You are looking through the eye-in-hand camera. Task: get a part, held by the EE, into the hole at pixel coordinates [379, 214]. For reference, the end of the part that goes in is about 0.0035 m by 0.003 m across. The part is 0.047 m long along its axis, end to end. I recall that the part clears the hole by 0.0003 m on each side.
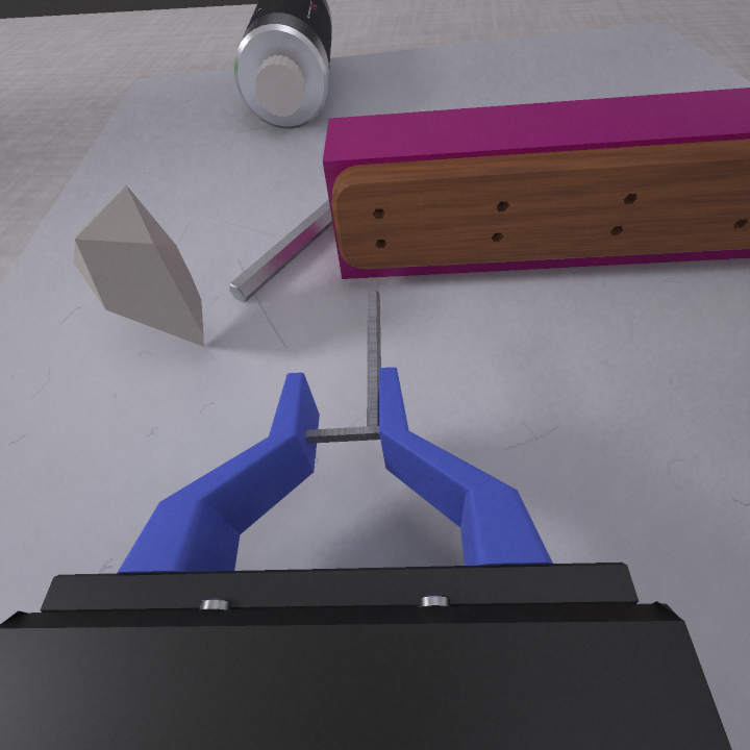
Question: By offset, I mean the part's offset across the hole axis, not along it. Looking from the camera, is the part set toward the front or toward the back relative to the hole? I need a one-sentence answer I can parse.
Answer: It is set toward the back.
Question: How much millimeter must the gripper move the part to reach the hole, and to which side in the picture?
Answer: 2 mm to the right
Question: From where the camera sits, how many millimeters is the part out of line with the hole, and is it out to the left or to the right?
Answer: 2 mm, to the left
